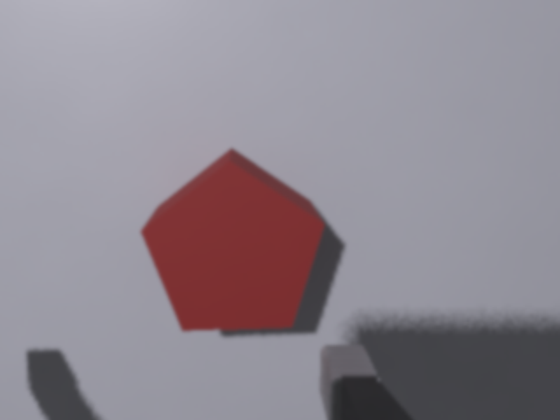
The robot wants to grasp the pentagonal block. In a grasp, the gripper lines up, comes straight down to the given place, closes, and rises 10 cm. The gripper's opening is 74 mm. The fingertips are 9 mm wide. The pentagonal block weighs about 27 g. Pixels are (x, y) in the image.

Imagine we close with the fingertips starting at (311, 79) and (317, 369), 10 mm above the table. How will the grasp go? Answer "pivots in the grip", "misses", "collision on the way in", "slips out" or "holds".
slips out
